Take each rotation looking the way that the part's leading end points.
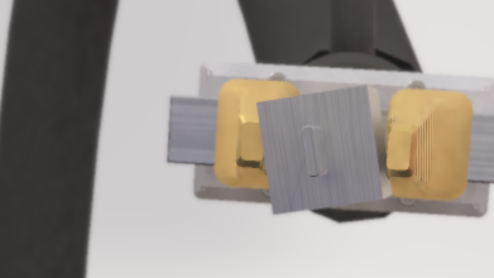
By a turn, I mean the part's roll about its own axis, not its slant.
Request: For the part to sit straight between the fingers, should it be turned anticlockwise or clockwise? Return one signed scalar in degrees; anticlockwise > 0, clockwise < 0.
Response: 12
